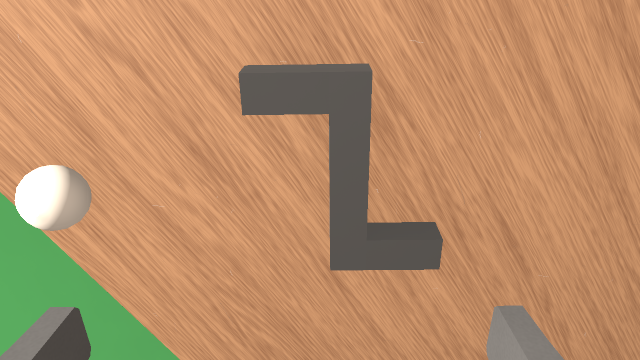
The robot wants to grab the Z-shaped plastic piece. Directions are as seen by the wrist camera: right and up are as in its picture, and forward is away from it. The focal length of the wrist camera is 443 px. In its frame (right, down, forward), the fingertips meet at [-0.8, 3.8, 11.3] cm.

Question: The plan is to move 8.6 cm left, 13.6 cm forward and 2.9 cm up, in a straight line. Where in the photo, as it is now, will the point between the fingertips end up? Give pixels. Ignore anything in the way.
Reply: [152, 195]

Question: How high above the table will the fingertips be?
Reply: 0.4 cm

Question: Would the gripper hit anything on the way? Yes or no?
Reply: Yes
